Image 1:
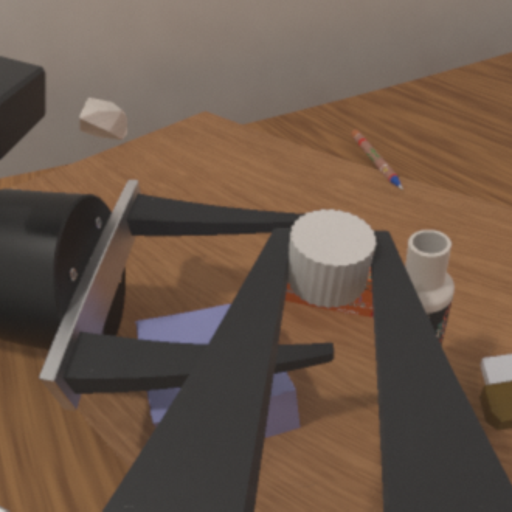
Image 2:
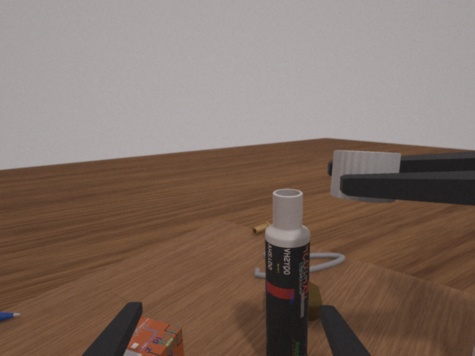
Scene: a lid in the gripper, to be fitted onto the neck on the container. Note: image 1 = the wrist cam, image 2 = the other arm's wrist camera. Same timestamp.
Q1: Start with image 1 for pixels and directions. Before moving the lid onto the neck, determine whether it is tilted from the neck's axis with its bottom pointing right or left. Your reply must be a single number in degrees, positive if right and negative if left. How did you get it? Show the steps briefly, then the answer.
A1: Bottom at (326, 277)
10 mm back along its center line: (330, 252)
If it were straight, that would be at (326, 250)
The difference has a component of 4.6 px right
At about 3.85 px/mm, that's 4.6 / 3.85 = 1.2 mm
Its top leans asin(1.2 / 10) = 7° that way, so its bottom points left
=> -7
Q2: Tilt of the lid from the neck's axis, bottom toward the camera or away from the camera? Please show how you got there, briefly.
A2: If it were straight, the lid would be seen about 46° from end-on
It's seen about 43° from end-on
Its top leans 46 - 43 = 3° toward the camera, so its bottom points away from the camera
=> Away
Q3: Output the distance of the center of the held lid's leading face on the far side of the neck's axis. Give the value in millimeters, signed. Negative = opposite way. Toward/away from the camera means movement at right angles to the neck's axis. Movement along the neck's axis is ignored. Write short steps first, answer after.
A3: Image 1: bottom at (326, 277), neck at (430, 242)
Image 2: bottom at (361, 196), neck at (287, 192)
Let g be the gap along the axis, d the offset away from image 1's camera, and s the offset to the right in image 1
s ≈ -29.7 mm
In image 1 it looks -13.9 mm out along the axis: 0.78 g + 0.62 d + 0.08 s = -13.9
In image 2 it looks 26.1 mm across the axis (right is positive): -1.0 d + 0.09 s = 26.1
Solving: g = 8.1 mm, d = -28.8 mm
=> -28.8
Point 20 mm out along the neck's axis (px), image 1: (436, 192)
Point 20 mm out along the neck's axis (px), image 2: (288, 151)
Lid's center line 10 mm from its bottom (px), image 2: (364, 168)
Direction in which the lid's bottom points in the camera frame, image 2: [-0.04, 0.99, 0.12]
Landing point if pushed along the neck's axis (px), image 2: (360, 218)
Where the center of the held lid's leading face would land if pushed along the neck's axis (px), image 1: (326, 297)
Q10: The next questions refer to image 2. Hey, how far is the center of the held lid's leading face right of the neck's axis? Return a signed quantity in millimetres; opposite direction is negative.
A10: +29.3
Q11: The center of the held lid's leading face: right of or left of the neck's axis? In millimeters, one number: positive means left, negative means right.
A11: -29.3
